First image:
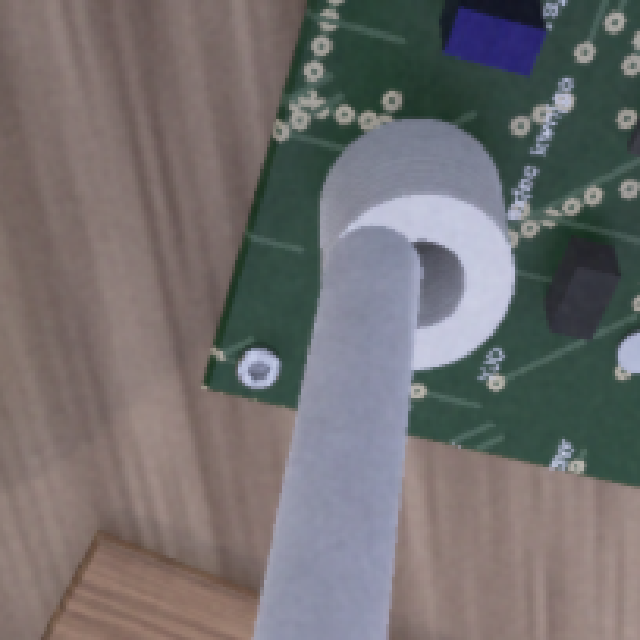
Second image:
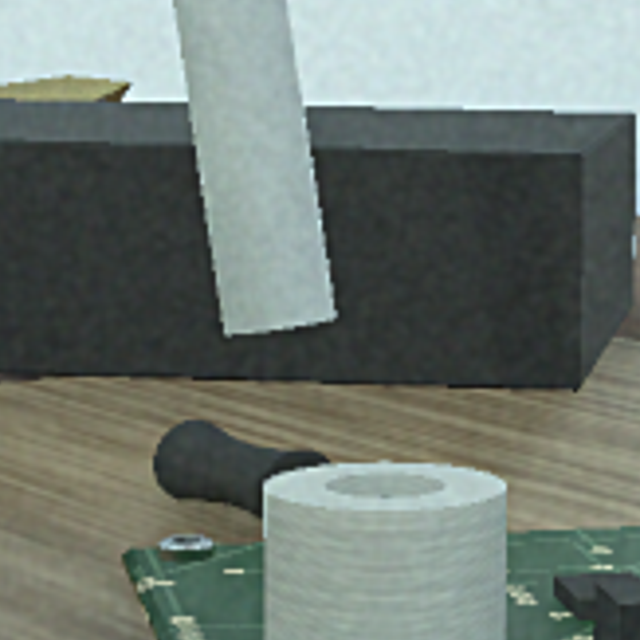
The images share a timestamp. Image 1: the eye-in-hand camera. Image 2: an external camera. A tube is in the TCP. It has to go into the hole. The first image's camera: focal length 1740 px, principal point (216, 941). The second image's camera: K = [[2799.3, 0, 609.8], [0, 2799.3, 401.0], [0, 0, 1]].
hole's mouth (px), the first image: (417, 285)
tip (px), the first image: (373, 273)
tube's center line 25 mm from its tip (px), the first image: (355, 396)
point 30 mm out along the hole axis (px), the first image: (435, 465)
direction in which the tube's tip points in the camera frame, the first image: [0.12, -0.68, 0.72]
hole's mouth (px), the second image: (385, 485)
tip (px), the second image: (280, 325)
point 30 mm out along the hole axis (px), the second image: (386, 109)
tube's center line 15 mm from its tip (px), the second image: (251, 141)
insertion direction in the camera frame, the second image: [-0.02, 0.99, 0.17]
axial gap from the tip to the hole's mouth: 12.1 mm
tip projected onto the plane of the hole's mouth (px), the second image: (281, 472)
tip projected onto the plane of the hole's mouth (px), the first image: (368, 206)
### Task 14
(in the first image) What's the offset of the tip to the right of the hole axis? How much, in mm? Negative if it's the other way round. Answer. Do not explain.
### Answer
-4.2
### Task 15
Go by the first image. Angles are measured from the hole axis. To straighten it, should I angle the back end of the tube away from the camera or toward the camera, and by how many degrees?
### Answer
Away from the camera, 9 degrees
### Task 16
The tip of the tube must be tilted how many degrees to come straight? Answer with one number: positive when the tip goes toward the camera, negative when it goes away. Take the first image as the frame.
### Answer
+9°
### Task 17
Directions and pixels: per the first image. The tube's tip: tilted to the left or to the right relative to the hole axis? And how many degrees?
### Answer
5 degrees right
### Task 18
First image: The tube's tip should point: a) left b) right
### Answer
a
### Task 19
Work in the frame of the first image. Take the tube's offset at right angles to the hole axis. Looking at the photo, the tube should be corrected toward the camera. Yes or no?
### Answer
No
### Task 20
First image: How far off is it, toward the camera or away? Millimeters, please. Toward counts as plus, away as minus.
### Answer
+9.1 mm
